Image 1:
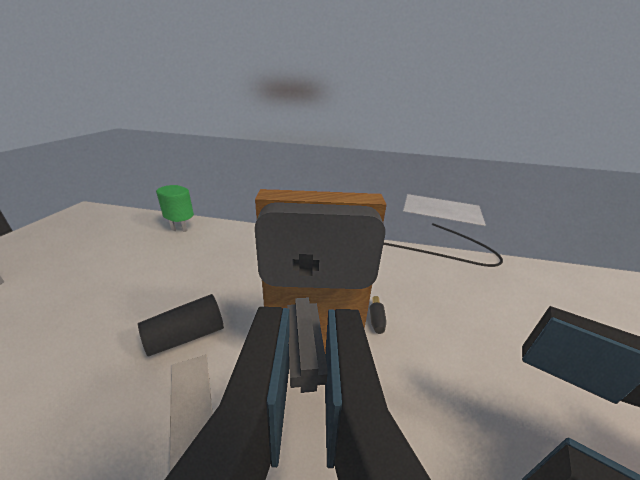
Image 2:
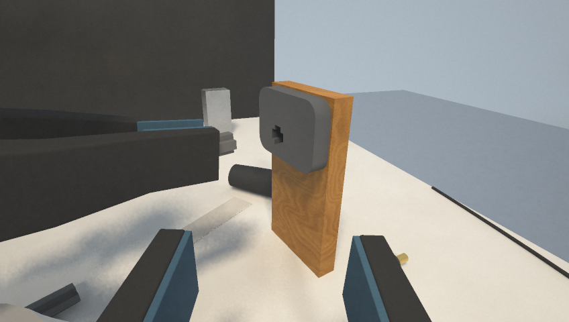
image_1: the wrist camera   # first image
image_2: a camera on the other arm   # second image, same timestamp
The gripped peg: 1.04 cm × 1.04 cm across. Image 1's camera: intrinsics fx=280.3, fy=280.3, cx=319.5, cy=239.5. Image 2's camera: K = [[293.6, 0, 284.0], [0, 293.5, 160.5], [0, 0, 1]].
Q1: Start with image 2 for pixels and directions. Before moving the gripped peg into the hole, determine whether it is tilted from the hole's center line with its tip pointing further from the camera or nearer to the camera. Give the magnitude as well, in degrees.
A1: 6.8° further

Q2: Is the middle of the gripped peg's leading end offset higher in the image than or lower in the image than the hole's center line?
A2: Higher

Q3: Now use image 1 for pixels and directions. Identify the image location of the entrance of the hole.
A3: (305, 265)

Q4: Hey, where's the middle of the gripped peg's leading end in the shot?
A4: (301, 308)

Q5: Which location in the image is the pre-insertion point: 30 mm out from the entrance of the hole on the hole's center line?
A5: (302, 315)

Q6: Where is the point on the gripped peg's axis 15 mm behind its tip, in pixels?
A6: (305, 343)

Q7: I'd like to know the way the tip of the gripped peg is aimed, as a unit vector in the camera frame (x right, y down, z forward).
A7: [-0.13, -0.51, 0.85]

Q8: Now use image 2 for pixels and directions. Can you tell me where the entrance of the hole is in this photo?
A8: (277, 136)

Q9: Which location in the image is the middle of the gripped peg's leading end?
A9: (231, 142)

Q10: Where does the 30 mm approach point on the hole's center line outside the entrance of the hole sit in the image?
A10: (228, 145)

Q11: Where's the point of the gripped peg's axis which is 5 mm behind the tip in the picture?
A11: (222, 144)

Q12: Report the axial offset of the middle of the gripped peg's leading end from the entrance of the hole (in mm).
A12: 28

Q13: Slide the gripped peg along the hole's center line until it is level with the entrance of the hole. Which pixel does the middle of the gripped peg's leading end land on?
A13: (277, 133)

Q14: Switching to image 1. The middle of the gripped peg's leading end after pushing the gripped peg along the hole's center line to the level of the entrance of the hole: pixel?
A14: (305, 262)
